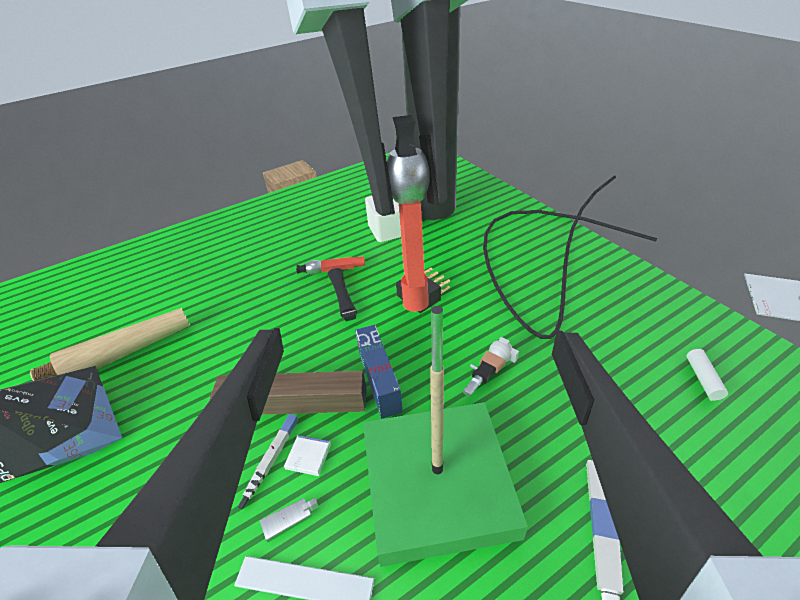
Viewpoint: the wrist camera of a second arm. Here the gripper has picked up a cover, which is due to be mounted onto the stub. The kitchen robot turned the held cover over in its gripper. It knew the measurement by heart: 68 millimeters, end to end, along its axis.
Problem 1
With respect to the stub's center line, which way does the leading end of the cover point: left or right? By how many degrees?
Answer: 1 degree right
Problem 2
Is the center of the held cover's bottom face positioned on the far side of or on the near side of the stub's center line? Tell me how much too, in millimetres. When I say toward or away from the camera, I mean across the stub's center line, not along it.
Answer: 10.6 mm to the near side
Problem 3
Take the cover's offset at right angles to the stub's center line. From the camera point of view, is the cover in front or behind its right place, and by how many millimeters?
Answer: In front, 10.6 mm
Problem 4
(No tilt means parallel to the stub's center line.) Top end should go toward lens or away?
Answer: toward
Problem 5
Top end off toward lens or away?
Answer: away
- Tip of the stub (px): (437, 309)
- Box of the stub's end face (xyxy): [431, 305, 443, 314]
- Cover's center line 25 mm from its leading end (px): (412, 246)
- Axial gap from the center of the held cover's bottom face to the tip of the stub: 13.4 mm
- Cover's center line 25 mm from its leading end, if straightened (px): (413, 251)
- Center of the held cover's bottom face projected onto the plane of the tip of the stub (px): (417, 328)
